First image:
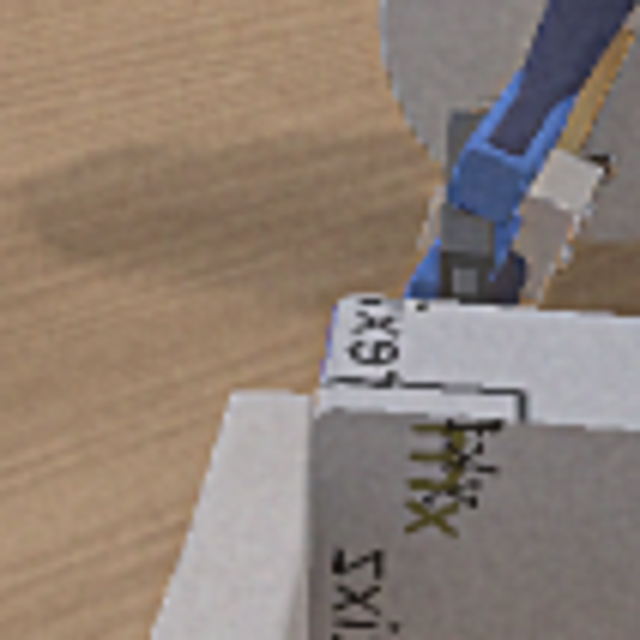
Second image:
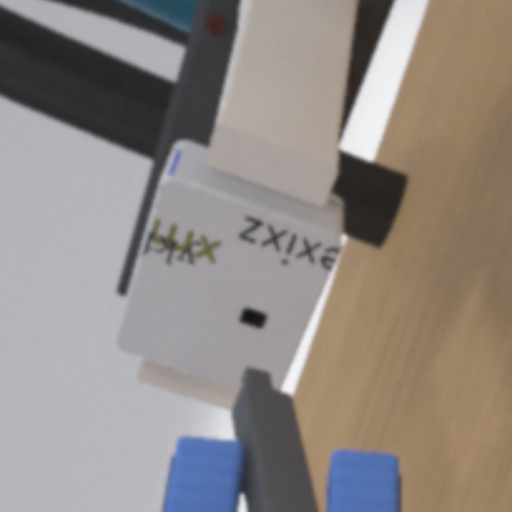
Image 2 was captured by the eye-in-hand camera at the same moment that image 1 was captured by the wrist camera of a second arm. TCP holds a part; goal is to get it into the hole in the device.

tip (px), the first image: (464, 308)
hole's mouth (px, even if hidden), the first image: (537, 499)
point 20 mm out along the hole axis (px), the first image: (538, 370)
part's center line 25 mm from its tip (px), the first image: (466, 226)
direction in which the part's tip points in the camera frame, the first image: [0.02, 0.41, -0.91]
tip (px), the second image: (255, 376)
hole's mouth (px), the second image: (253, 318)
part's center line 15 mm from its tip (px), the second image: (268, 441)
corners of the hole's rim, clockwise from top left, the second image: (244, 306), (268, 314), (262, 329), (238, 321)
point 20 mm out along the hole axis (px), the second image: (243, 381)
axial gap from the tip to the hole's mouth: 30.2 mm
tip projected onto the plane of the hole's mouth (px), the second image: (268, 278)
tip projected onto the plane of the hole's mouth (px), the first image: (450, 493)

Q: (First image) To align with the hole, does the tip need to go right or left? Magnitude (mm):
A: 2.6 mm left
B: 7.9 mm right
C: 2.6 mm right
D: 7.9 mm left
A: B

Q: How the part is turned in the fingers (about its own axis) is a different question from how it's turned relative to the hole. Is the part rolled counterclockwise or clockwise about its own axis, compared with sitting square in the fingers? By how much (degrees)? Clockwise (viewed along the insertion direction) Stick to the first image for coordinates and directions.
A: Unclear from this view: probably between 23° clockwise and 8° counterclockwise. I'd look again from closer, or from another side.

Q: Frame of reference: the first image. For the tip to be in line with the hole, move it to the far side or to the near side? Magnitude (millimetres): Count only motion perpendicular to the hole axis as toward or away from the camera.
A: far side, 0.3 mm

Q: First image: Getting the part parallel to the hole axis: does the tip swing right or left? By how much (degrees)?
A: left, 1°

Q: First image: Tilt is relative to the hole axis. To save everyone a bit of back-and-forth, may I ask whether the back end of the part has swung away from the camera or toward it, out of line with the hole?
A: Away

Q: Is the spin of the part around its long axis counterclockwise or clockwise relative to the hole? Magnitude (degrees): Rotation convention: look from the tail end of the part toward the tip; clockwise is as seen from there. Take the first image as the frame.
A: Can't tell exactly from this view: somewhere between 15° clockwise and 15° counterclockwise. A closer look or another angle would help.

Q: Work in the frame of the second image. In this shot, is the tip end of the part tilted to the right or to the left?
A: It's tilted to the left.
